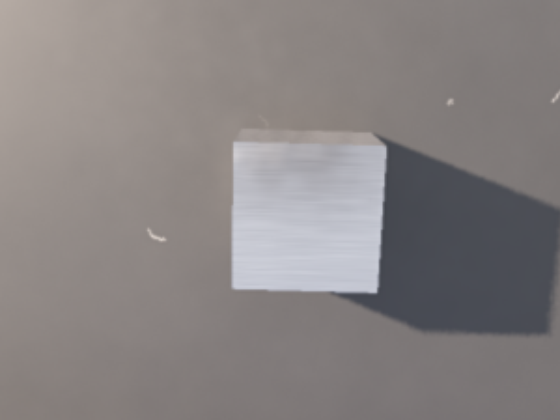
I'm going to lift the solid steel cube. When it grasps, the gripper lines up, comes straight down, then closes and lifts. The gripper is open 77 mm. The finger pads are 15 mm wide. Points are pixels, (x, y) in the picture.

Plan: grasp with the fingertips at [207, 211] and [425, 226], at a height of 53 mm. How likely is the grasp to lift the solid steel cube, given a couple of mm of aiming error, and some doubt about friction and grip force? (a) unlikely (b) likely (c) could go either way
c
